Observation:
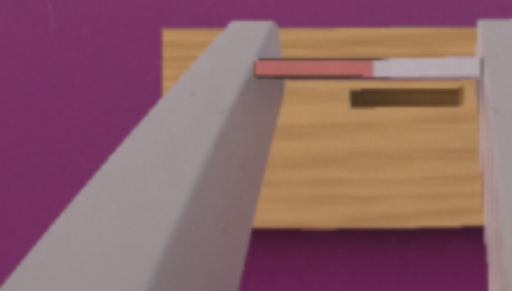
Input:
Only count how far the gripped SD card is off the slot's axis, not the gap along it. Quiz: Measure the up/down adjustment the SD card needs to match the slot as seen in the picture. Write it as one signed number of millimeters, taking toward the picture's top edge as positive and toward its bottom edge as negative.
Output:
-2 mm
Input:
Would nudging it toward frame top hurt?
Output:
Yes
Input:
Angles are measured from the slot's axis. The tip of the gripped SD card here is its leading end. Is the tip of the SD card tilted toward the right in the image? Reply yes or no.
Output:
yes
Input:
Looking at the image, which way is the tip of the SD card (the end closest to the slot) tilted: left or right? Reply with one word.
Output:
right
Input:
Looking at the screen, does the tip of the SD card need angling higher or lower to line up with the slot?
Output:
Lower
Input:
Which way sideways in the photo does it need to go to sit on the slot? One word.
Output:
right
